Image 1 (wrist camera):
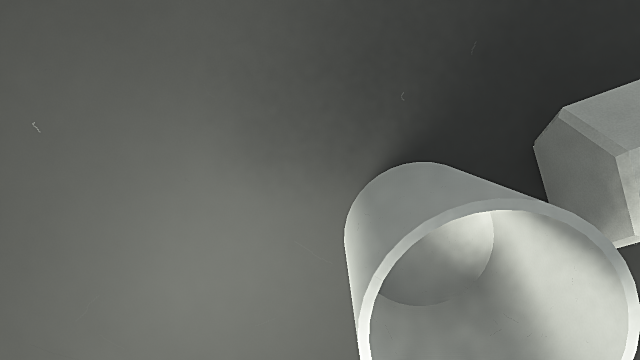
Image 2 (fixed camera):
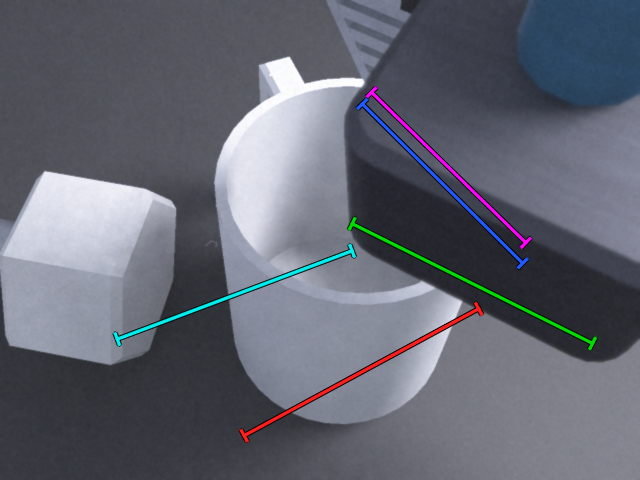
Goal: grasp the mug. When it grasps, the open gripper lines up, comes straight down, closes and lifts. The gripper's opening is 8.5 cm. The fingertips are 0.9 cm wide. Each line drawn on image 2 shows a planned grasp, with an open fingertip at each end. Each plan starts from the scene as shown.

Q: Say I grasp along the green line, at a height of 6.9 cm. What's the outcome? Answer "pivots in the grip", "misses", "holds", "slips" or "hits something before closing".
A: holds

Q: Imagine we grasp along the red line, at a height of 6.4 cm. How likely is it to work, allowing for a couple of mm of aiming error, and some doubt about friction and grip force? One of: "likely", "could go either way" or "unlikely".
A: unlikely

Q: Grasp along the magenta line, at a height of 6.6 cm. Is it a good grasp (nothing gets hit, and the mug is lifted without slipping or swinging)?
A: No

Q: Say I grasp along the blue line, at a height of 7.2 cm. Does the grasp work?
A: No
